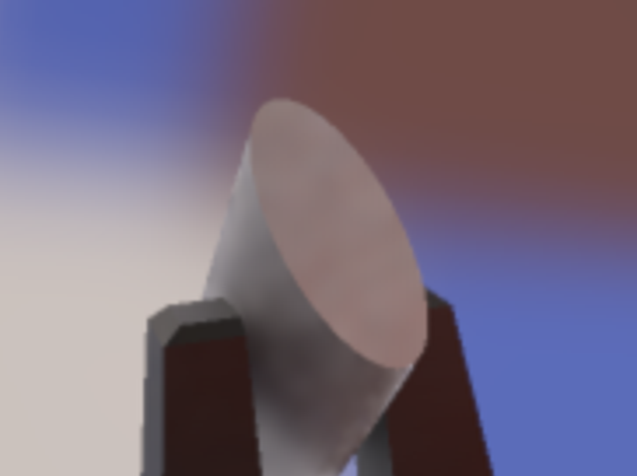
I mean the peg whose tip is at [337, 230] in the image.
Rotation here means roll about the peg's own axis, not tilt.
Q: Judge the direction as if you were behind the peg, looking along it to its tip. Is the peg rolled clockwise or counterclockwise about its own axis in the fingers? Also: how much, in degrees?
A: 15° clockwise

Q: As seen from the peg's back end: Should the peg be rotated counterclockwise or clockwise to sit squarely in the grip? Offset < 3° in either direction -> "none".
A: Counterclockwise

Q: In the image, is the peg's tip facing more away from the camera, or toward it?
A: Toward

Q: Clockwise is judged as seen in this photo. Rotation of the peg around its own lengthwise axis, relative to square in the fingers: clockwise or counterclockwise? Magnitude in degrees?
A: 15° counterclockwise

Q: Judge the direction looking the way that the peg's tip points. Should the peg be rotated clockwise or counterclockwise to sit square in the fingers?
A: Counterclockwise
